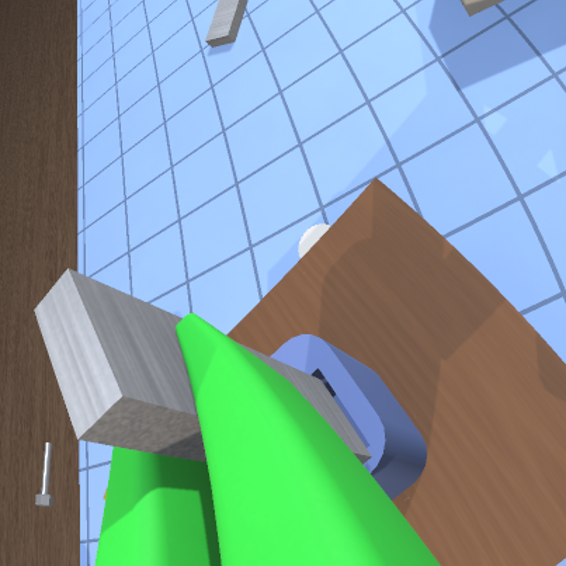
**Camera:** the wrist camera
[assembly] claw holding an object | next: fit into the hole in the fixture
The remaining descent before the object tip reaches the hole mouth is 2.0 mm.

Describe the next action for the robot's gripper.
Move the object 1.9 mm toward the top of the picture and 2.9 mm further from the camera. Then push it straight in.

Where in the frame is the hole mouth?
(328, 418)

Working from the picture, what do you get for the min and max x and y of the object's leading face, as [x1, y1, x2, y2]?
[295, 379, 372, 480]

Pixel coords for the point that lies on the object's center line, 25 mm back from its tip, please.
(276, 411)

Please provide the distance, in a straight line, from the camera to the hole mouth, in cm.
13.0 cm

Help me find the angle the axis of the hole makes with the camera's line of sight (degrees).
28

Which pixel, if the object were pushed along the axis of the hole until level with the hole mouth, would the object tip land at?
(336, 429)

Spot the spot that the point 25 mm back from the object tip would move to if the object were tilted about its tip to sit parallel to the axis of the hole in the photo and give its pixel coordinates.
(274, 409)
